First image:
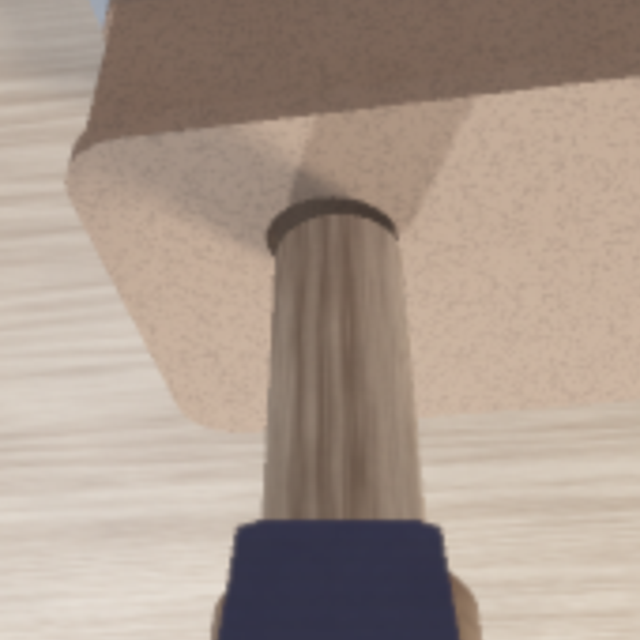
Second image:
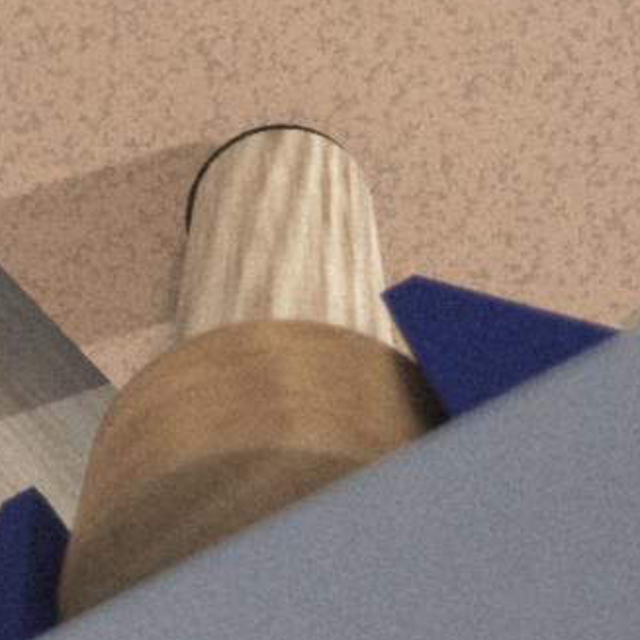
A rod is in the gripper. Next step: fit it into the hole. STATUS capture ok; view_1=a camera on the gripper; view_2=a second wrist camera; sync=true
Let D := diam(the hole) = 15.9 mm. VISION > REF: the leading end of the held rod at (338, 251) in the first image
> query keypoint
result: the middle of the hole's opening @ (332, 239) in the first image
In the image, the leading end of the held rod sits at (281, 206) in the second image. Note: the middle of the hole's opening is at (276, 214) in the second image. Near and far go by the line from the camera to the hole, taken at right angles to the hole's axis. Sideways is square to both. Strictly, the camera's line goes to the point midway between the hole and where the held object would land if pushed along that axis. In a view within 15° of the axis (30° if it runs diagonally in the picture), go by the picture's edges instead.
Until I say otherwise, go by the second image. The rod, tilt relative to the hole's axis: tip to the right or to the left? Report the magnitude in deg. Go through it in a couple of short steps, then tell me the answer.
Tip at (281, 206)
30 mm back along its center line: (280, 368)
If it were straight, that would be at (349, 340)
The difference has a component of 74.7 px to the left
At about 15.14 px/mm, that's 74.7 / 15.14 = 4.9 mm
Its back end leans asin(4.9 / 30) = 9° that way, so its tip points to the right
Answer: right, 9°
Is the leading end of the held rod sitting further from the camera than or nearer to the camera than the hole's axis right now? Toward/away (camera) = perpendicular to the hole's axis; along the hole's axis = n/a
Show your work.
The second image: tip at (281, 206), hole at (276, 214)
The first image: tip at (338, 251), hole at (332, 239)
Let g be the gap along the axis, d the offset away from the second image's camera, and s the offset to the right in the second image
s ≈ 0.7 mm
In the second image it looks -0.4 mm out along the axis: 0.34 g + 0.94 d - 0.01 s = -0.4
In the first image it looks 1.3 mm out along the axis: 0.79 g - 0.03 d + 0.62 s = 1.3
Solving: g = 1.1 mm, d = -0.8 mm
Answer: nearer
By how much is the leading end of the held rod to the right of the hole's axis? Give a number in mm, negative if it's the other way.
+0.7
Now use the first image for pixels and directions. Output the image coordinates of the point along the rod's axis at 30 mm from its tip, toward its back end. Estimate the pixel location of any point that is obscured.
(342, 466)
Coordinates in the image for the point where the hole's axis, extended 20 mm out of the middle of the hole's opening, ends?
(331, 389)
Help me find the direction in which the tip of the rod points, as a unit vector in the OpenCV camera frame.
[-0.01, -0.55, 0.83]
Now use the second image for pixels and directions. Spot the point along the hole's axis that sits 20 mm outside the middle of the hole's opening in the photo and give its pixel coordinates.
(315, 296)
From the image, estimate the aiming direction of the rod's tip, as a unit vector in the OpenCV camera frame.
[0.15, -0.50, 0.85]
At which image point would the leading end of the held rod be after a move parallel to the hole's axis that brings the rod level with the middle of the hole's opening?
(280, 203)
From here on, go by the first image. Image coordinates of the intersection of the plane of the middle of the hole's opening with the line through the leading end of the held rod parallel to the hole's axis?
(338, 243)
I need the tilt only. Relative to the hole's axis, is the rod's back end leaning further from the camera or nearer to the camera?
nearer
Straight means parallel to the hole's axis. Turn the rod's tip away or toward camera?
toward
